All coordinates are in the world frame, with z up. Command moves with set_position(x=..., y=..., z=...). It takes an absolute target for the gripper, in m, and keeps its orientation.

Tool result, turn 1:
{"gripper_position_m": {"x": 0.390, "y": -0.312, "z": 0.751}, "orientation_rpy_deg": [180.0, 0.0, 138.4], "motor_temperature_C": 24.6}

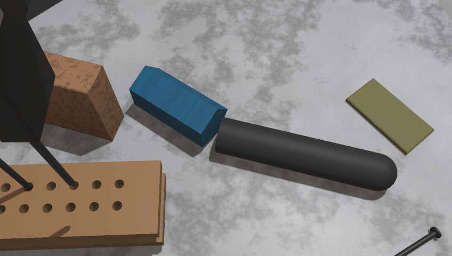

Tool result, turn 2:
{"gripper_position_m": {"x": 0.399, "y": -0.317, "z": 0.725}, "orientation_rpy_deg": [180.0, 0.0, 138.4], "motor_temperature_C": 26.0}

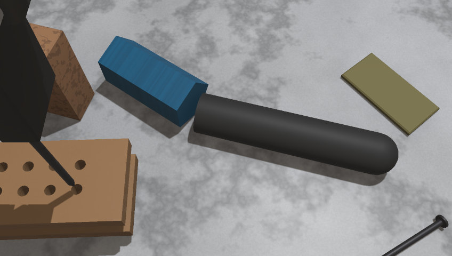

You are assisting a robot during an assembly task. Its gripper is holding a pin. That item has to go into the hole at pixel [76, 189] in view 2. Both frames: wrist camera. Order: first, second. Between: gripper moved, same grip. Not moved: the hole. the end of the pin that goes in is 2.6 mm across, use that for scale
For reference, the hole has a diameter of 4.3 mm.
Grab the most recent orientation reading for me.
[180.0, 0.0, 138.4]
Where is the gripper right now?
{"x": 0.399, "y": -0.317, "z": 0.725}
